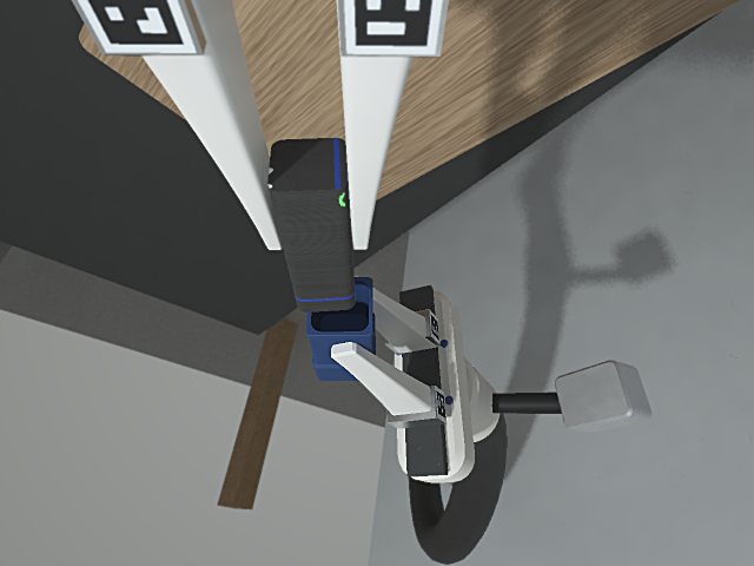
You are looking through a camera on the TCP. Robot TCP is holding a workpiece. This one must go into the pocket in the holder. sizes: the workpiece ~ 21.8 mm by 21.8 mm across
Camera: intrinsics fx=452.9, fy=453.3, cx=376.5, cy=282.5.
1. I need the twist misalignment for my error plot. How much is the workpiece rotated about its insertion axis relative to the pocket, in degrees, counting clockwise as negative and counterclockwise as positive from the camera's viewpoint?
3.4°
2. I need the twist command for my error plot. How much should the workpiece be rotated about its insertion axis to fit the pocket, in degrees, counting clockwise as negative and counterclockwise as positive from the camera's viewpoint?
-3.4°
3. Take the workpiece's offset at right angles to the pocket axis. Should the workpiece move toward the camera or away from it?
toward
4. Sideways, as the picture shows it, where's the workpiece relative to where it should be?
Too far left
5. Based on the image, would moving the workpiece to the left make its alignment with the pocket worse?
Yes
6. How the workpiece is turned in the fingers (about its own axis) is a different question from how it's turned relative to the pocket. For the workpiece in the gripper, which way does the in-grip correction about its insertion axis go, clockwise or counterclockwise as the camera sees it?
clockwise
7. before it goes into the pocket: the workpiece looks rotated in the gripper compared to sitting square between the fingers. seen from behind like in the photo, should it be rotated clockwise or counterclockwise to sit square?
clockwise
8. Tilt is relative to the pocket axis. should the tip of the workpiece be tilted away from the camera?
yes
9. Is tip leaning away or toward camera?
toward
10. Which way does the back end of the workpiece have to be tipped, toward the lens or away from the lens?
Toward the lens
